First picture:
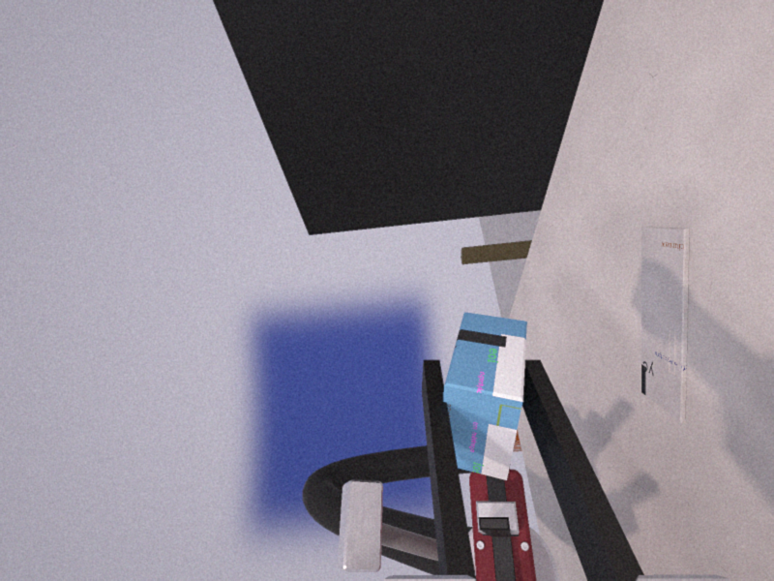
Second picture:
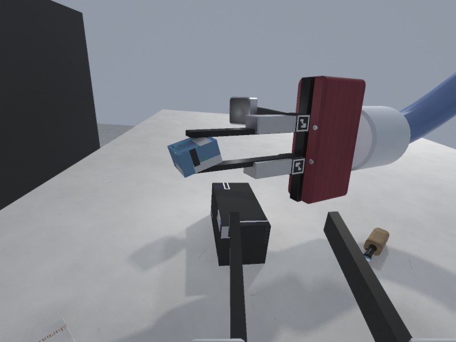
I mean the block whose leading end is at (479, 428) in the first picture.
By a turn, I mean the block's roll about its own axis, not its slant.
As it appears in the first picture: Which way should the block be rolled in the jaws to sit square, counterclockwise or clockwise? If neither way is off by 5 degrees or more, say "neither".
Counterclockwise
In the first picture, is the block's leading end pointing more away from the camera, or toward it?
Away
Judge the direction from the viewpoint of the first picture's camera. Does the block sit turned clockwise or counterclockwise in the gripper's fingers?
Clockwise
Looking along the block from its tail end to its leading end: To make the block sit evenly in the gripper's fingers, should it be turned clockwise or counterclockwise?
Counterclockwise
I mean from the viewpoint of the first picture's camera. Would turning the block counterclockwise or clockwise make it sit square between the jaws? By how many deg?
Counterclockwise, 18 degrees
